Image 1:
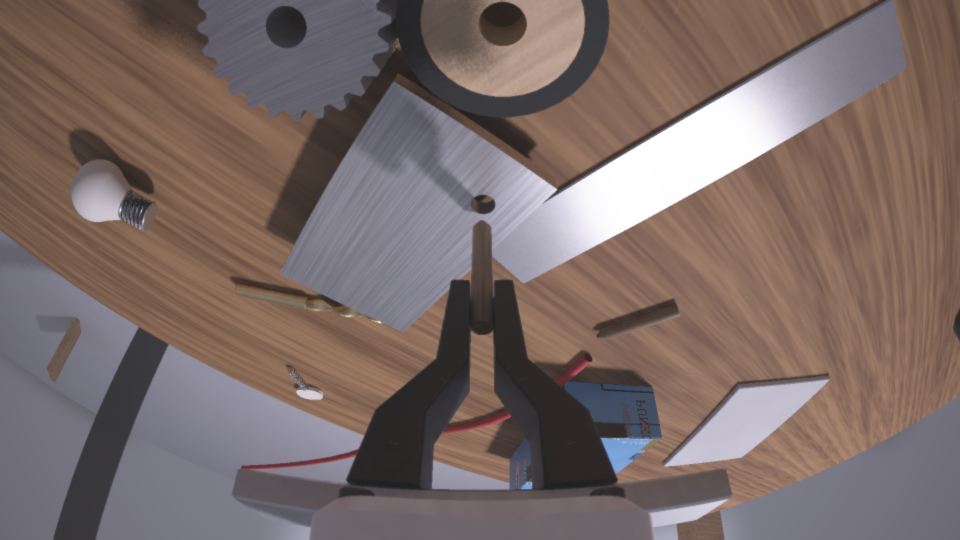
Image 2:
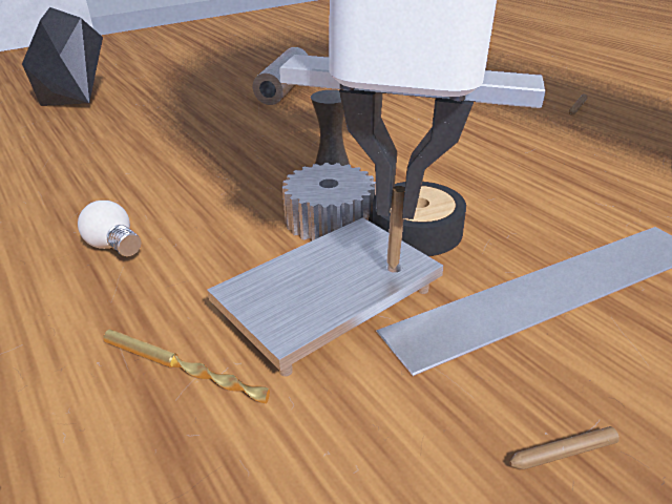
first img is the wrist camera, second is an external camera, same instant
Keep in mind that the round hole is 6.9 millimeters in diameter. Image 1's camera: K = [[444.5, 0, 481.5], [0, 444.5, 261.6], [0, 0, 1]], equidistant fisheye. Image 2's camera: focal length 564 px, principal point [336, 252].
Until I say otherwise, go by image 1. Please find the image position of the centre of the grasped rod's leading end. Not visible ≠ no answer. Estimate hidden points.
[481, 222]

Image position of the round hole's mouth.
[483, 204]

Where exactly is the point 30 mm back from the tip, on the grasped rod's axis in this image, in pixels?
[481, 304]

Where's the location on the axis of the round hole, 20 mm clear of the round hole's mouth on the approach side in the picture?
[480, 254]

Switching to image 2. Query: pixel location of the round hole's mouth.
[394, 267]

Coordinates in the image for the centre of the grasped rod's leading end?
[392, 267]

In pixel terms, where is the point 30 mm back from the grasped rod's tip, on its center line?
[398, 204]

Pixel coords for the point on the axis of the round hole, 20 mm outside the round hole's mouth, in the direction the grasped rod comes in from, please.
[396, 227]

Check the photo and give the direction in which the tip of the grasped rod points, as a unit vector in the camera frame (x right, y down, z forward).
[-0.01, 0.82, 0.57]

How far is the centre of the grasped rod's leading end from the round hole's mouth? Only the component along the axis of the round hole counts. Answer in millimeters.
2.8 mm

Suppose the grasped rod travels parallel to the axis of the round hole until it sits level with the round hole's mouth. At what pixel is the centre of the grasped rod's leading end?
[392, 273]

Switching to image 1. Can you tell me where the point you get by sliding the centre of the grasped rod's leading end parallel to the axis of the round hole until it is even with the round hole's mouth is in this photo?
[482, 215]

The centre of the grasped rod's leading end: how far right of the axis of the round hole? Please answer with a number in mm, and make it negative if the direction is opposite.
-0.1

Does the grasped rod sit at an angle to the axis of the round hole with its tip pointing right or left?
left

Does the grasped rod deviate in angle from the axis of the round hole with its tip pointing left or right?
left

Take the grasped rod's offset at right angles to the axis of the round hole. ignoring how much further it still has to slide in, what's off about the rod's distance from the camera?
it's too far

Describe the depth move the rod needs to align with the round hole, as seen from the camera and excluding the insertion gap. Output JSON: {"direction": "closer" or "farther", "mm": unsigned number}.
{"direction": "closer", "mm": 4.0}

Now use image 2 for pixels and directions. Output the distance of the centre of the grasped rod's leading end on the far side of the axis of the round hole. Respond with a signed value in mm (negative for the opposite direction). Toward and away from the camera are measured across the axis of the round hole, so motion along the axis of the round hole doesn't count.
-4.0

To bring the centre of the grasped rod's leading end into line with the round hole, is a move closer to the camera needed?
no
